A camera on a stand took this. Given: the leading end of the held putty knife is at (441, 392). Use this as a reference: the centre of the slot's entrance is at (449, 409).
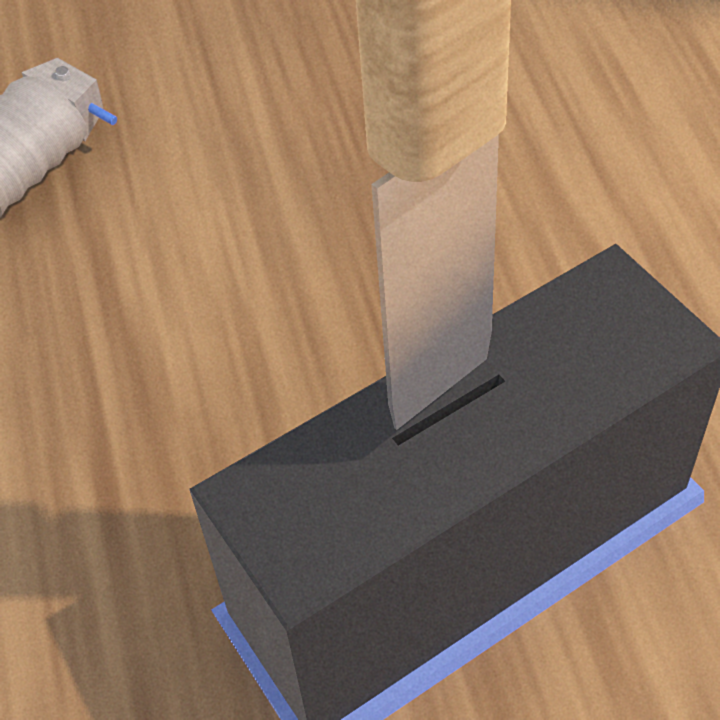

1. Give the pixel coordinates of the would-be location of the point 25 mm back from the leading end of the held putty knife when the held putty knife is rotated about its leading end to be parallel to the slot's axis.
(442, 309)
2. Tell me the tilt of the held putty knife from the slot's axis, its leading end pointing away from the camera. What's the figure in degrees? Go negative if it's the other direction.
-1
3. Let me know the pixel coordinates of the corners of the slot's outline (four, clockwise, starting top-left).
(391, 438), (499, 374), (505, 381), (398, 445)
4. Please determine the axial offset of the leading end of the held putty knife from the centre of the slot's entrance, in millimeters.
9.6
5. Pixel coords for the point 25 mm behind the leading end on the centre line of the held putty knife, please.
(439, 307)
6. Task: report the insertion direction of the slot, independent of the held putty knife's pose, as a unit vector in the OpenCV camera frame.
[0.05, 0.60, 0.80]
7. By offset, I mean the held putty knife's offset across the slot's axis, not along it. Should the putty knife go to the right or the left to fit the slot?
It should go to the right.
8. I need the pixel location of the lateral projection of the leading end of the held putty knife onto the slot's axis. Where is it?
(450, 380)
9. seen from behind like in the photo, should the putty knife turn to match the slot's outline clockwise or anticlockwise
clockwise
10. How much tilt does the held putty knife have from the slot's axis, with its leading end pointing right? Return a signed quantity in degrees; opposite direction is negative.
1
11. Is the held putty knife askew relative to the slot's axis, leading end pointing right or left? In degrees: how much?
1 degree right
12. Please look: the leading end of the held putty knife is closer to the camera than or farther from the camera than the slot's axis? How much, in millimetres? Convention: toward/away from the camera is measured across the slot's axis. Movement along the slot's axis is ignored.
2.8 mm closer
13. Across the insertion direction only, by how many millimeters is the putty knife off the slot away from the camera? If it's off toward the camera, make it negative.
-2.8 mm
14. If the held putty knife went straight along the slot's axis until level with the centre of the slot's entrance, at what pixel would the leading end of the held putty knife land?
(441, 421)
